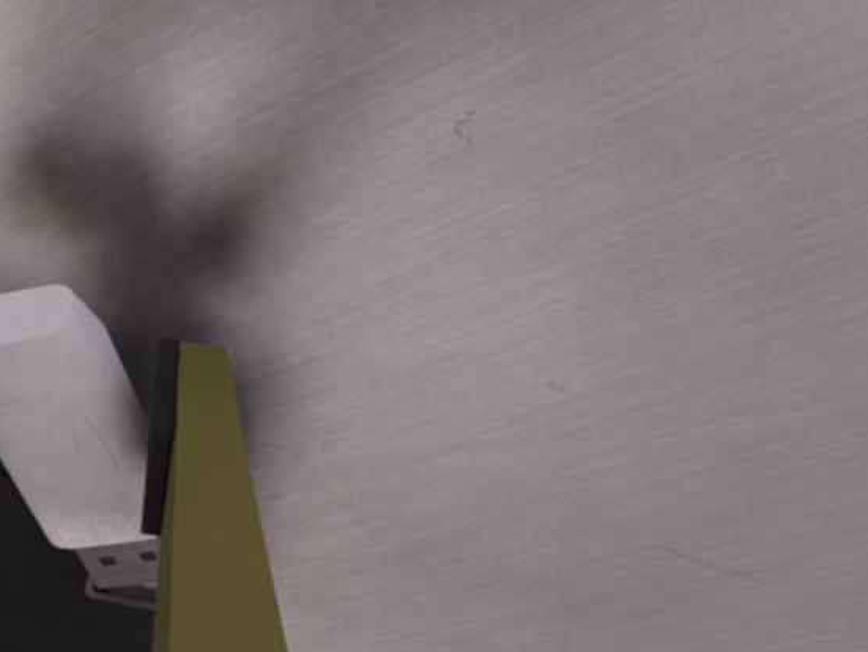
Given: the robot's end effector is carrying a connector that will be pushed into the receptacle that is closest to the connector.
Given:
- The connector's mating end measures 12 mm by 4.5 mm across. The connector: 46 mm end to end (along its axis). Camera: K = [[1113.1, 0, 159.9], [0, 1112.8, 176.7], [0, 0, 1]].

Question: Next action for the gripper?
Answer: Tilt the connector's rear end 18 degrees right, pivoting on its tip. Turn it 7 degrees clockwise, as seen from its rear end. Then push it straight in.

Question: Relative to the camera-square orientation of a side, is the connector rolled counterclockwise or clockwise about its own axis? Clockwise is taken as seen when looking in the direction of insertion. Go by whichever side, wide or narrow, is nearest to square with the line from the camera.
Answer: Clockwise
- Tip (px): (143, 569)
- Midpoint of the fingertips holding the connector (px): (61, 374)
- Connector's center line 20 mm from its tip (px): (92, 472)
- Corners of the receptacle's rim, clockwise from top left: (100, 558), (194, 576), (187, 610), (91, 591)
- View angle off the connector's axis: 38 degrees
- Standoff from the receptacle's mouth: 3.1 mm
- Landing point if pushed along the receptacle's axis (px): (143, 583)
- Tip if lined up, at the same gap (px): (143, 569)
